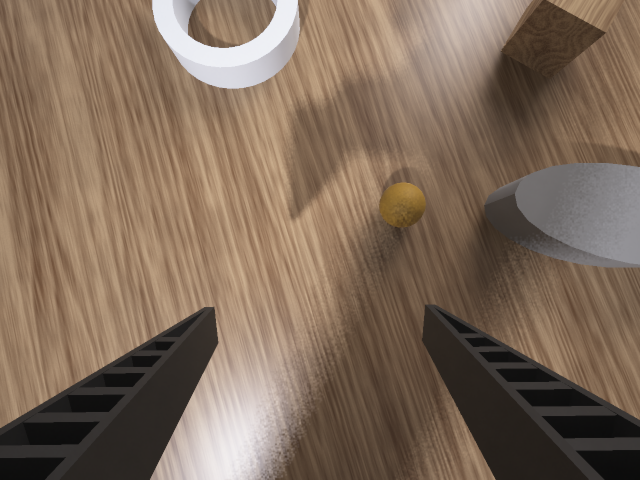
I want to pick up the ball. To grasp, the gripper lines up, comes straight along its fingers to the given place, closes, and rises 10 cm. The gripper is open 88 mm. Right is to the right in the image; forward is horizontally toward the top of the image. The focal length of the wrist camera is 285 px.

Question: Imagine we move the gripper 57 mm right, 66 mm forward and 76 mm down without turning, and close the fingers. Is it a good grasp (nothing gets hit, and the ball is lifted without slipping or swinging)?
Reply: Yes.

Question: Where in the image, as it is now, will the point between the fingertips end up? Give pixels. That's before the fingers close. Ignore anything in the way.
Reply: (399, 208)
